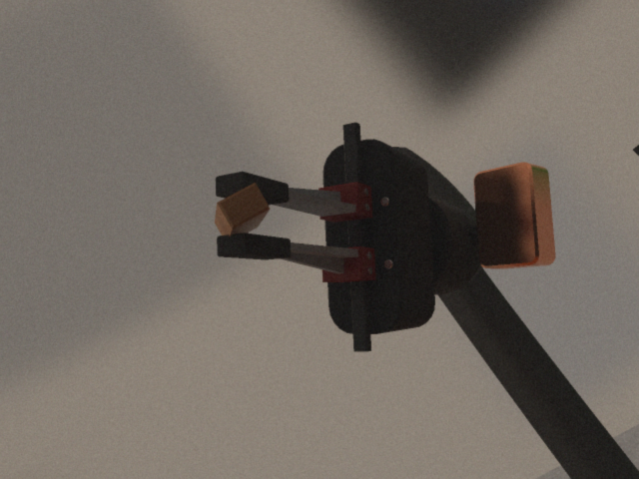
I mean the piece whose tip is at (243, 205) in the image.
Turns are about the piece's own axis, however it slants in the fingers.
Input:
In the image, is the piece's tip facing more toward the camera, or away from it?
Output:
Toward
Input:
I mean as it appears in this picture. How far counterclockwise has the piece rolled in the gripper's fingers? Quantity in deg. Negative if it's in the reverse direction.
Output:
27.9
